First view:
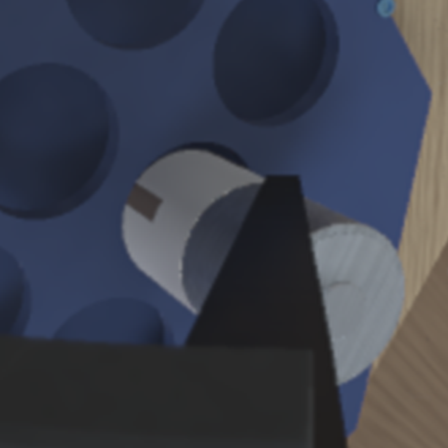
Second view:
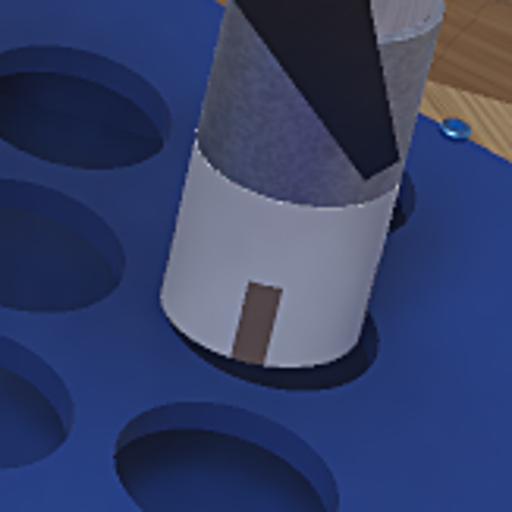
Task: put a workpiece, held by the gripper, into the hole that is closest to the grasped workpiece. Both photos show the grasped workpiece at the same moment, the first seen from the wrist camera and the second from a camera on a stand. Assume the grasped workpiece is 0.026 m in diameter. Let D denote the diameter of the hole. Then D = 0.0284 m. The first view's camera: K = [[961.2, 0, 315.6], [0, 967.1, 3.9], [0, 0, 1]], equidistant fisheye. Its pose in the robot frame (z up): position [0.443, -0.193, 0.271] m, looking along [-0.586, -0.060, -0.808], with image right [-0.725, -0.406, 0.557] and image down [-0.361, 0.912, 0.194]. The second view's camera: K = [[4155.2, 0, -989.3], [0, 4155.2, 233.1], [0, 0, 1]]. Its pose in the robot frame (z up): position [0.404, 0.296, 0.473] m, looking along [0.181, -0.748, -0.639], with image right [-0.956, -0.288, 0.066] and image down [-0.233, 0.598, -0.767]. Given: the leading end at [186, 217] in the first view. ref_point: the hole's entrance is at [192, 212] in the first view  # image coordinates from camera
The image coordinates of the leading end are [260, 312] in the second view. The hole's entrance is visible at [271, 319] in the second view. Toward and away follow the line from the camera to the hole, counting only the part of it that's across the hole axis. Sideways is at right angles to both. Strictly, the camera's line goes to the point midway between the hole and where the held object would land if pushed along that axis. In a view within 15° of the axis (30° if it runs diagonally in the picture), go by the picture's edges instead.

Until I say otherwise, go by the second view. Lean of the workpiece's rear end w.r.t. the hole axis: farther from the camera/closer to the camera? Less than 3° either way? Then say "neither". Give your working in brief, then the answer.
Leading end at [260, 312]
30 mm back along its center line: [306, 121]
If it were straight, that would be at [320, 136]
The difference has a component of 11.3 px farther from the camera
At about 4.48 px/mm, that's 11.3 / 4.48 = 2.5 mm
Its rear end leans asin(2.5 / 30) = 5° that way, so its leading end points closer to the camera
Answer: farther

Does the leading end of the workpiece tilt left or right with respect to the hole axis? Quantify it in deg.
4° right

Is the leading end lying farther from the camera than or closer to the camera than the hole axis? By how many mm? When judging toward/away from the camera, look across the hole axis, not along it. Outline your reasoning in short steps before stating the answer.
The second view: leading end at [260, 312], hole at [271, 319]
The first view: leading end at [186, 217], hole at [192, 212]
Let g be the gap along the axis, d the offset away from the second view's camera, and s the offset to the right in the second view
s ≈ -1.6 mm
In the second view it looks 0.5 mm out along the axis: 0.79 g + 0.61 d = 0.5
In the first view it looks 1.5 mm across the axis (down is positive): -0.98 d - 0.19 s = 1.5
Solving: g = 1.6 mm, d = -1.2 mm
Answer: 1.2 mm closer
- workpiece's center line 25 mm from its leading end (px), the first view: [251, 258]
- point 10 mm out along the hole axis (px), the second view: [290, 262]
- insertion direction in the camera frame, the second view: [-0.07, 0.77, 0.64]
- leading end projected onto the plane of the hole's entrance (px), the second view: [257, 321]
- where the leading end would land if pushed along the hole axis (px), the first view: [182, 214]

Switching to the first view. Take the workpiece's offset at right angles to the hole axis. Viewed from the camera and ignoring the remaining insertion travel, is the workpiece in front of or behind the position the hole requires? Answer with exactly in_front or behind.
in_front
